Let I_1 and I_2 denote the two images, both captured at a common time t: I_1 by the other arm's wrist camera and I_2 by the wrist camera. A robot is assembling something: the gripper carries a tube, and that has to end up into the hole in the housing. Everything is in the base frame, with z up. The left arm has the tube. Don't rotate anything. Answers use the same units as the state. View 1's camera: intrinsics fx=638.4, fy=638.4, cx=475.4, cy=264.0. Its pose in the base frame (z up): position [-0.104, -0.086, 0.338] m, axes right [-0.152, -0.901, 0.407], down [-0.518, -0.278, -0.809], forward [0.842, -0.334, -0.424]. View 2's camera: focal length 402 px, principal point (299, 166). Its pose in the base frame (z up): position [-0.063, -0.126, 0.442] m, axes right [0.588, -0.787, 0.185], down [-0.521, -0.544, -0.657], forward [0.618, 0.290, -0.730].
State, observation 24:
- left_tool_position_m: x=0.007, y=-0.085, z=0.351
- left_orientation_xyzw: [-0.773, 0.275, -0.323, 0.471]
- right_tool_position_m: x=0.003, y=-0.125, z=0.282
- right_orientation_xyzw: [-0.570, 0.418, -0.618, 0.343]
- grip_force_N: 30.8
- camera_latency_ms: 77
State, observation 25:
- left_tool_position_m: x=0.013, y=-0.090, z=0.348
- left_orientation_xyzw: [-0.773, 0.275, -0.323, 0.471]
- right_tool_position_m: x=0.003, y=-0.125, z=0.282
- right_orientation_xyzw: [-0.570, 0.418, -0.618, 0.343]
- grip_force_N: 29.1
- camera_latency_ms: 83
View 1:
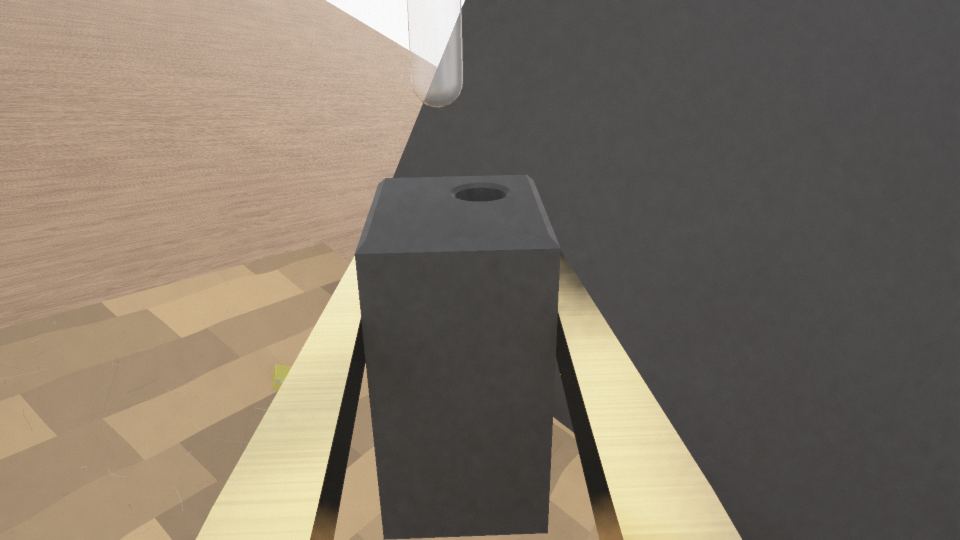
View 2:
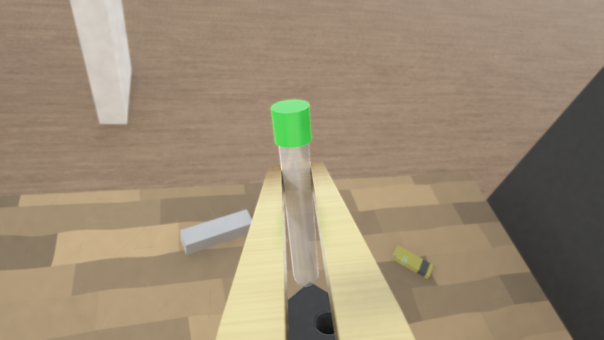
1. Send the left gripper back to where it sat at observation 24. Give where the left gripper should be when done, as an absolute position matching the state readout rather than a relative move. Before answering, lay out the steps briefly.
Now at x=0.013, y=-0.090, z=0.348
Move by x=-0.006, y=0.005, z=0.003
x: 0.013 - 0.006 = 0.007
y: -0.090 + 0.005 = -0.085
z: 0.348 + 0.003 = 0.351
Answer: x=0.007, y=-0.085, z=0.351
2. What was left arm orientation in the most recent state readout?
[-0.773, 0.275, -0.323, 0.471]
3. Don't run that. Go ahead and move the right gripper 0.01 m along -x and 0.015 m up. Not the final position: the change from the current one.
x=-0.010, y=0.000, z=0.015
